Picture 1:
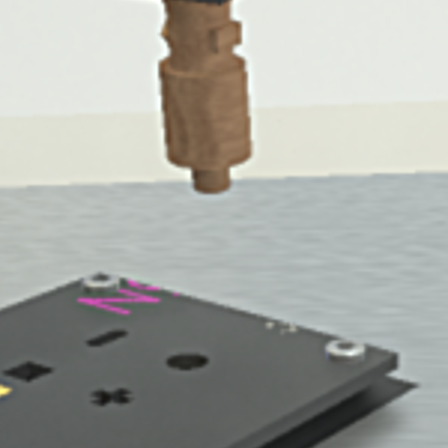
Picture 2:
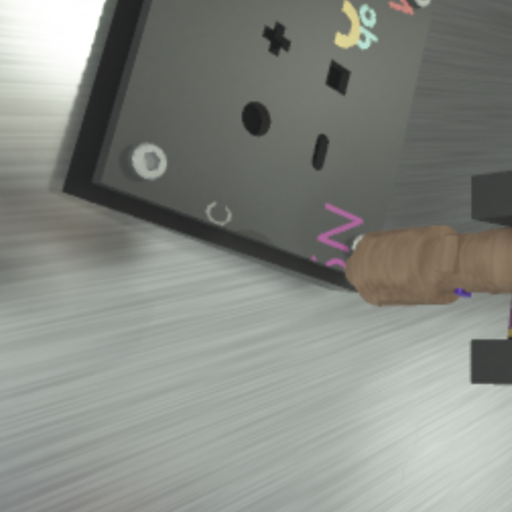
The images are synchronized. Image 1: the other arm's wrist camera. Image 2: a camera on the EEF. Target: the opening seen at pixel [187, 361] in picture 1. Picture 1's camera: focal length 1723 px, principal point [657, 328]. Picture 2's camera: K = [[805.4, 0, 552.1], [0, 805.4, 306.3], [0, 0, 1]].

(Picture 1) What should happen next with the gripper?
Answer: Swing the held fitting's rear end 3 degrees right and 5 degrees to the far side, pivoting on its tip. Shift the held fitting 0.4 cm left and 2.6 cm to the near side. Then push it straight in.
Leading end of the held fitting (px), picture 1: [212, 187]
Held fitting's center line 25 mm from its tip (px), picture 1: [199, 27]
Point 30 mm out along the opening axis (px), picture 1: [180, 156]
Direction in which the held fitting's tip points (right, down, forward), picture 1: [-0.04, 0.89, 0.45]
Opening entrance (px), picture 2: [256, 119]
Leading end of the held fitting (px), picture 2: [356, 270]
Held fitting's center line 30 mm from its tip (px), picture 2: [497, 261]
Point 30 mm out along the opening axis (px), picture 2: [382, 109]
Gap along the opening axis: 1.8 cm
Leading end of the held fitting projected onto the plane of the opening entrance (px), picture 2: [288, 265]
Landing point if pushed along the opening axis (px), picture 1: [214, 295]
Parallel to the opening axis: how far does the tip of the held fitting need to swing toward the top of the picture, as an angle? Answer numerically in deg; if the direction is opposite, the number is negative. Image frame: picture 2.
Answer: 6
